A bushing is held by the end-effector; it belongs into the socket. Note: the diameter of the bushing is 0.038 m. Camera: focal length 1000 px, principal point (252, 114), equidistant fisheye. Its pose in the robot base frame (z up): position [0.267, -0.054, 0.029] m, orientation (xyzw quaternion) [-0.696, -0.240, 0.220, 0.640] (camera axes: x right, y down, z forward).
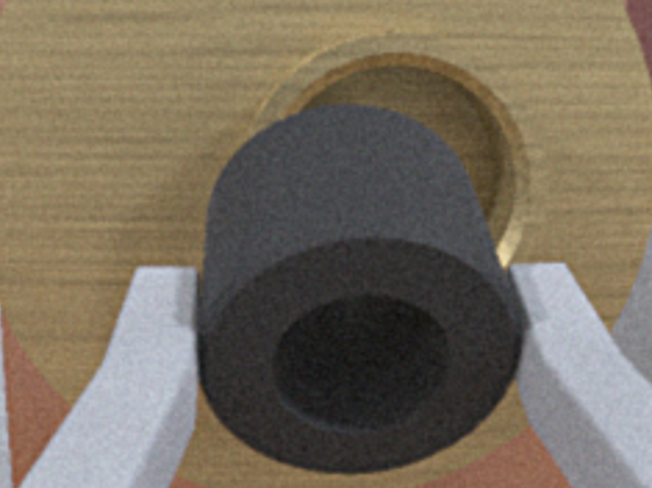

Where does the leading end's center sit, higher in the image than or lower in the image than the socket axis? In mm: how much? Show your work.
Leading end at (342, 227), socket at (397, 191)
Gap along the axis ≈ 15.0 mm
Pushed straight in, it lands at (333, 208)
Its miss has a component of 16.4 px down in the image
Scale that way ≈ 6.38 px/mm
Offset = 16.4 / 6.38 = 2.6 mm
So: Lower, 2.6 mm
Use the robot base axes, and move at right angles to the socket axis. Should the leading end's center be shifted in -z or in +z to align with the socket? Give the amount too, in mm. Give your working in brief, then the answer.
Move right ≈ 9.8 mm, along [0.79, 0.61, 0.00]
Move down in the image ≈ -2.6 mm, along [0.00, 0.00, -1.00]
z: 9.8 × 0.0 + -2.6 × -1.0 = 2.6 mm
So: +z, 2.6 mm
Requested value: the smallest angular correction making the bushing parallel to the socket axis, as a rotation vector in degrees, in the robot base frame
[-17, -13, 0]
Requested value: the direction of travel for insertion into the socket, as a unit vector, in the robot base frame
[-0.61, 0.79, 0.00]
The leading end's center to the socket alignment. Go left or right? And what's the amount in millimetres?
Right, 9.8 mm
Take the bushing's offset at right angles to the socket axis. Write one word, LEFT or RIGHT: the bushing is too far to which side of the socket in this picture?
LEFT
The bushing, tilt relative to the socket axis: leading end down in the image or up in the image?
Up
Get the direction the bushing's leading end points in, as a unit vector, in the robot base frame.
[-0.57, 0.74, 0.36]
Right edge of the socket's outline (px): (518, 190)
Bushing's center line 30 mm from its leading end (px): (361, 366)
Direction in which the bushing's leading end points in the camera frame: [0.00, -0.43, 0.90]
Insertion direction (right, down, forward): [0.00, -0.08, 1.00]
